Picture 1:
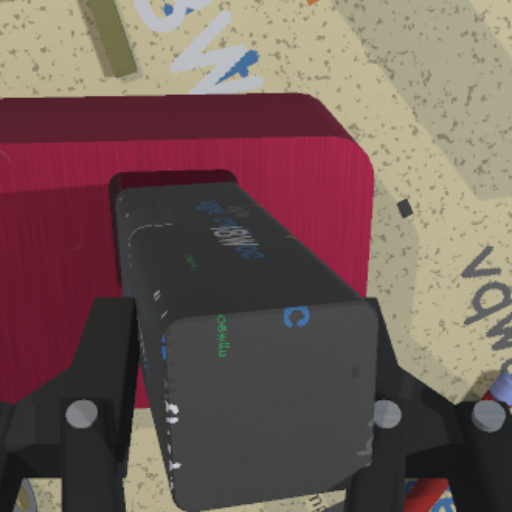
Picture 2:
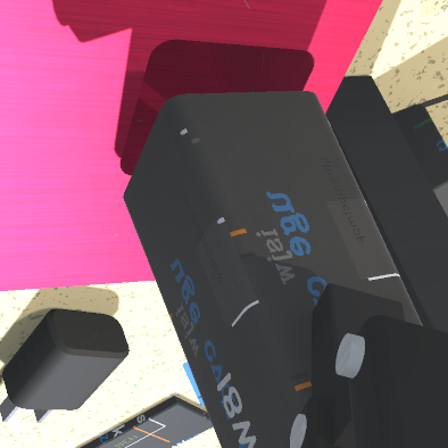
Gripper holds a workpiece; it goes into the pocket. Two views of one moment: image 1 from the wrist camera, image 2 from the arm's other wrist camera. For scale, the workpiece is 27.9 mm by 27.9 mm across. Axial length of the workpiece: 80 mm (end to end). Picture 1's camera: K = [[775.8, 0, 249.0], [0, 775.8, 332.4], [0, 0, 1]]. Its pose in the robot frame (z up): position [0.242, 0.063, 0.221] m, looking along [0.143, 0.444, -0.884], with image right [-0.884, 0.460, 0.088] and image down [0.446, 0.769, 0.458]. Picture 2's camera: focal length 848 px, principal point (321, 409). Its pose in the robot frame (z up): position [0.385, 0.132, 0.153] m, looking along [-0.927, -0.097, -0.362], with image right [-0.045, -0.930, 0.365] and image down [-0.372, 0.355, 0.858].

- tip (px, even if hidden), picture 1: (182, 247)
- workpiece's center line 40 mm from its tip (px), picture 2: (308, 361)
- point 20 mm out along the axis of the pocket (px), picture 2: (255, 207)
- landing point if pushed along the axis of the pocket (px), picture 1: (182, 237)
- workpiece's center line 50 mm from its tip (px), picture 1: (227, 327)
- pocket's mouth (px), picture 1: (175, 232)
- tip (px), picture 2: (217, 147)
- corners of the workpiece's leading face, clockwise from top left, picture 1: (116, 190), (240, 182), (242, 298), (126, 309)
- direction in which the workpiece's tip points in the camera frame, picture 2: [-0.38, -0.90, 0.20]
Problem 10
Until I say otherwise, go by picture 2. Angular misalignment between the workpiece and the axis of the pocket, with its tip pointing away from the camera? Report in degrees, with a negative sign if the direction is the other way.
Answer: -10
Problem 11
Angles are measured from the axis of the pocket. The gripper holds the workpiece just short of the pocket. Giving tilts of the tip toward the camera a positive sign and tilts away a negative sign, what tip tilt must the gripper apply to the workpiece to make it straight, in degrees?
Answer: -10°
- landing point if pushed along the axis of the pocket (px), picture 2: (206, 121)
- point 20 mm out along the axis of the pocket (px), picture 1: (176, 265)
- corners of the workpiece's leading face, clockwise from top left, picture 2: (166, 94), (319, 90), (256, 187), (120, 201)
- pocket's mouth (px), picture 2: (215, 115)
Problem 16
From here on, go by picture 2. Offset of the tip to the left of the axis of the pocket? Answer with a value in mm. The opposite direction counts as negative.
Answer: 1.9
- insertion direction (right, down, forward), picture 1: [-0.09, -0.46, 0.88]
